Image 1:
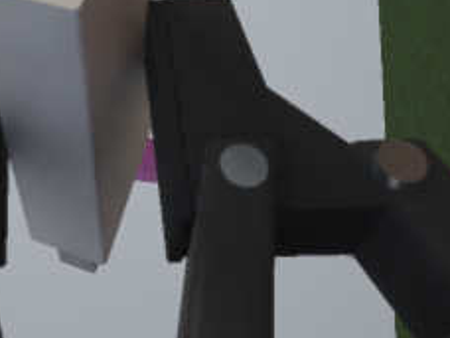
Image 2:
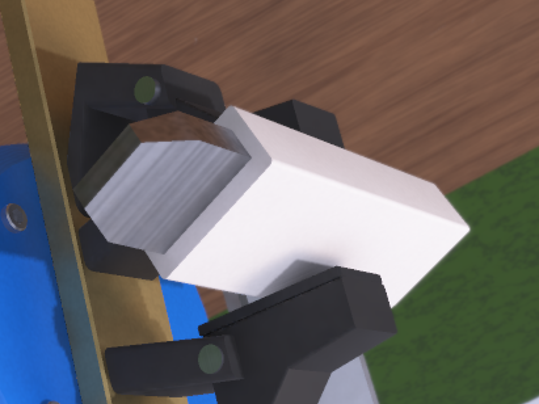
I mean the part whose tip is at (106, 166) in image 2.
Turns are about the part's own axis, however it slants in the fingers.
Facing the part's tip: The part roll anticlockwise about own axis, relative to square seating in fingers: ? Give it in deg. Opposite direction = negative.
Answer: 22
